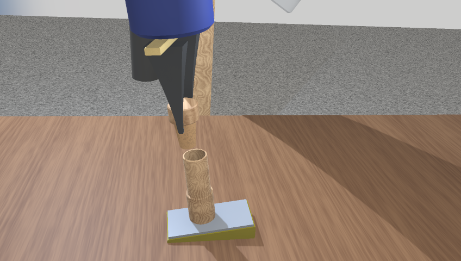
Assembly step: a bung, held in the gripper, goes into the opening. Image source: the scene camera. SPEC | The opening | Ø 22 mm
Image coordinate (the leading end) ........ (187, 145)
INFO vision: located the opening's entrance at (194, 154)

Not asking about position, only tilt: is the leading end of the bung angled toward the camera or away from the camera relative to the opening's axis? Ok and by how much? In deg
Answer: 0°

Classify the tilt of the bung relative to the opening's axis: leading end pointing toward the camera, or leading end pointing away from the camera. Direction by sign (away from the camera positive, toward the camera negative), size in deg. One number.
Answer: 0

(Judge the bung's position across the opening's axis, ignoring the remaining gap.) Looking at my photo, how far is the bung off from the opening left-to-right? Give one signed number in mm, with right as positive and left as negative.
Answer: -5.6 mm
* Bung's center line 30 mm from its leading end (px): (184, 118)
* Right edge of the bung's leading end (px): (196, 144)
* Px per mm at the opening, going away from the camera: 0.5
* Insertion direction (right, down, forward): [0.07, 0.88, 0.47]
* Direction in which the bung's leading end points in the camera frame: [0.07, 0.88, 0.47]
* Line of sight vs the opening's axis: 59°
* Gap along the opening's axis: 11.2 mm
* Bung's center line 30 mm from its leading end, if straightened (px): (184, 118)
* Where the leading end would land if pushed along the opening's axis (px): (189, 154)
